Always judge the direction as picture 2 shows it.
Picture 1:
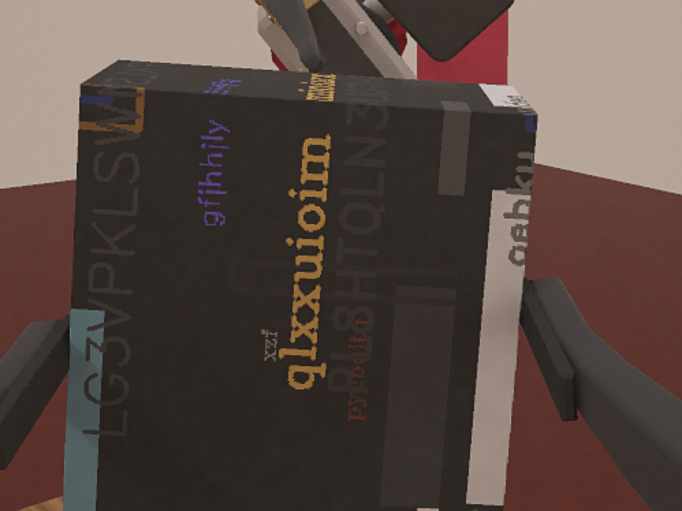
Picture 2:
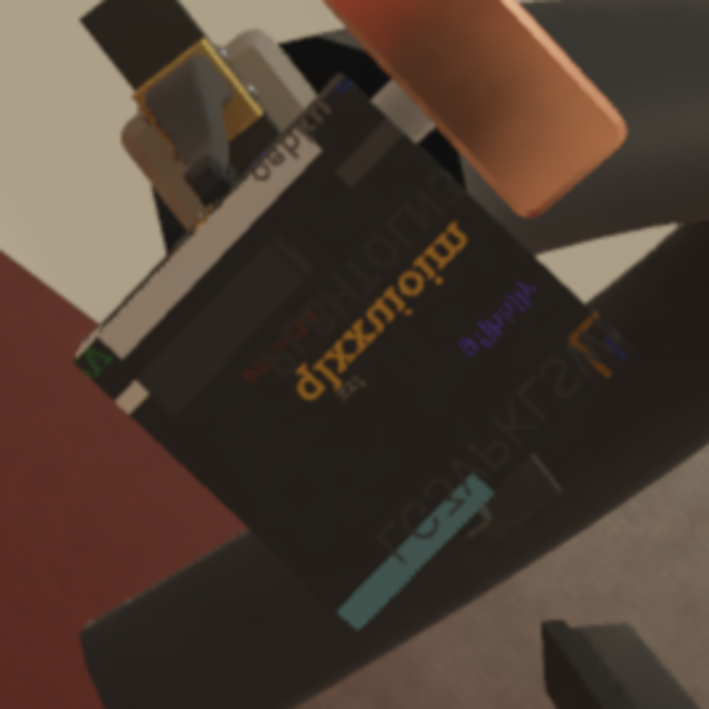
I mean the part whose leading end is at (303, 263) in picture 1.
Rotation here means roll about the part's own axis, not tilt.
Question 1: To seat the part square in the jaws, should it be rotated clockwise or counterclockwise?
Clockwise
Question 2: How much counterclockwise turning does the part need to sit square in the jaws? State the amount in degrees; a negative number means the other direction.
-9
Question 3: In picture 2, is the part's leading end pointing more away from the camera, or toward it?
Toward
